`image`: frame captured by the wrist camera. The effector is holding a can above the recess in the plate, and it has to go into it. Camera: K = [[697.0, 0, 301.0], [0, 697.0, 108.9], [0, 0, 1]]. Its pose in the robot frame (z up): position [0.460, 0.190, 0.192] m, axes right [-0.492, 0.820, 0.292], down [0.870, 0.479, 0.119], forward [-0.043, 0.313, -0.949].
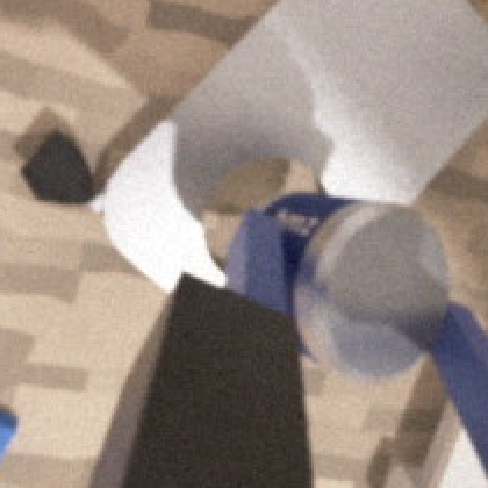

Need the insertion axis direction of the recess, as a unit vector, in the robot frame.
[0.00, 0.00, -1.00]
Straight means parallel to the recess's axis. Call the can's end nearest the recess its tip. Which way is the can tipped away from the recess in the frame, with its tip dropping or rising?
dropping
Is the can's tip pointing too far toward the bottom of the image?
Yes
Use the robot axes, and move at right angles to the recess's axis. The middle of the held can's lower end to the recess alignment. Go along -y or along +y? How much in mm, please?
+y, 0.4 mm
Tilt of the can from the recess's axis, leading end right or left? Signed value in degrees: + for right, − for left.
-16.6
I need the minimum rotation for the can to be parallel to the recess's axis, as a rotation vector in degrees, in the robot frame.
[10, 15, 0]
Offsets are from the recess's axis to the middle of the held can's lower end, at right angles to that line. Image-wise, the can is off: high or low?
Low
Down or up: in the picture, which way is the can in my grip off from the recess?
down
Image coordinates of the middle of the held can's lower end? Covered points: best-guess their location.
[290, 264]
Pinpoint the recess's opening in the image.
[270, 224]
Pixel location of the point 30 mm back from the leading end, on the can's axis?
[368, 287]
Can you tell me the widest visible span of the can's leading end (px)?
134 px
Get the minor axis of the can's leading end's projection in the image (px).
109 px
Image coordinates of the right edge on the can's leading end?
[342, 254]
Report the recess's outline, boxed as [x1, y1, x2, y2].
[202, 157, 333, 290]
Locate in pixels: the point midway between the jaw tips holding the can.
[350, 276]
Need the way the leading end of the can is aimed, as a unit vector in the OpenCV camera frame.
[-0.55, 0.03, 0.83]
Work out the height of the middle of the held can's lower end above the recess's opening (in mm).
26.6 mm
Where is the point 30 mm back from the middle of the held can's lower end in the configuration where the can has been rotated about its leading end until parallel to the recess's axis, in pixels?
[331, 313]
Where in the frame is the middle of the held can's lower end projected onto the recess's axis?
[297, 254]
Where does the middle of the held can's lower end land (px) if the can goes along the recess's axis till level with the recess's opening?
[263, 232]
